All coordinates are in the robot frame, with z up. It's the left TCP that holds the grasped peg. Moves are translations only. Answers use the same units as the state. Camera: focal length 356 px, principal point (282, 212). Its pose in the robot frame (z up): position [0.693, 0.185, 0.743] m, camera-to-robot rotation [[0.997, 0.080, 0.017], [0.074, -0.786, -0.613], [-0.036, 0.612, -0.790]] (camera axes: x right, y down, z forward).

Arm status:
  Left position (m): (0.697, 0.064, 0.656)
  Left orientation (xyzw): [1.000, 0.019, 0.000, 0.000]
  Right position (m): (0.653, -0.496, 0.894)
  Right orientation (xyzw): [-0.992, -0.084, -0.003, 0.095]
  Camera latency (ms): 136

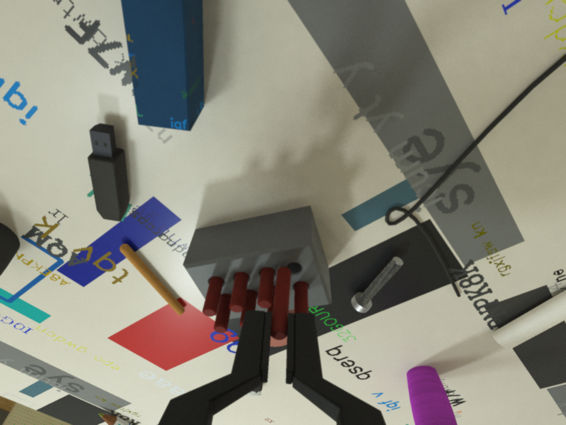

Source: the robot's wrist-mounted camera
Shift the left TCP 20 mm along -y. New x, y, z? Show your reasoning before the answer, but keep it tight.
Now at (0.697, 0.064, 0.656)
Move by (0.000, -0.020, 0.000)
x: 0.697 + 0.000 = 0.697
y: 0.064 - 0.020 = 0.044
z: 0.656 + 0.000 = 0.656
Answer: (0.697, 0.044, 0.656)
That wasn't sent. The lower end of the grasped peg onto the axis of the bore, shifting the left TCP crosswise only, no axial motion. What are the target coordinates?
(0.702, 0.064, 0.656)
